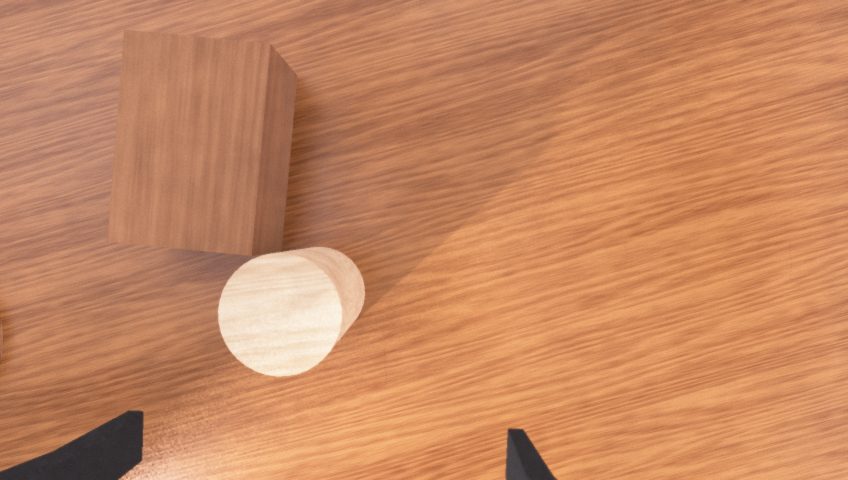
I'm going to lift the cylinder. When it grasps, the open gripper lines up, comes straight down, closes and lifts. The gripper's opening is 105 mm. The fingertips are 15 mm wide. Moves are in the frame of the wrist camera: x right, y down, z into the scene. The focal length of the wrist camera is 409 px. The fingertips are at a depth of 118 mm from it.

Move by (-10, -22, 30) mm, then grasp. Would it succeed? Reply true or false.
true

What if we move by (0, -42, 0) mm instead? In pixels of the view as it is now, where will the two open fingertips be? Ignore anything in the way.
(143, 292) and (506, 308)

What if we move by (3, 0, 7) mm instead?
(168, 425) and (511, 441)

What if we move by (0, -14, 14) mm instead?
(173, 372) and (497, 388)

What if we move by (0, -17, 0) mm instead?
(143, 378) and (506, 395)

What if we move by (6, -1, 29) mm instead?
(215, 395) and (506, 408)

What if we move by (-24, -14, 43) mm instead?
(156, 349) and (422, 362)
